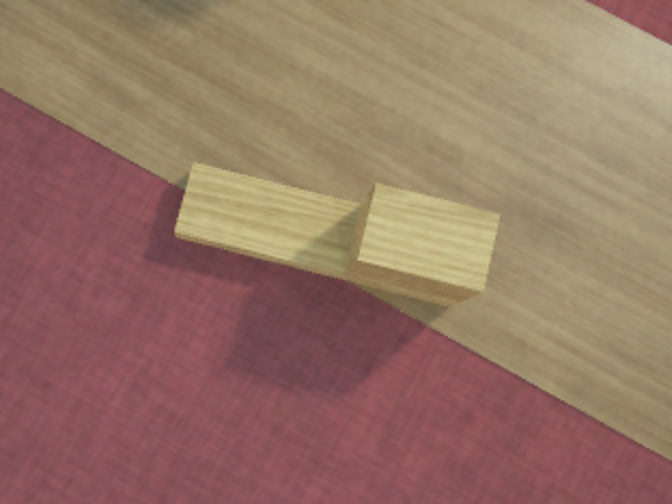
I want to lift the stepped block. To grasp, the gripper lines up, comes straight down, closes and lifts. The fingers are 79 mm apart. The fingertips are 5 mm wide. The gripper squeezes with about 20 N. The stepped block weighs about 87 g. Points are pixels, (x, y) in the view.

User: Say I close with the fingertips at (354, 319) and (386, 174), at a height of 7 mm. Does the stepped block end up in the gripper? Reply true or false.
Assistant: true
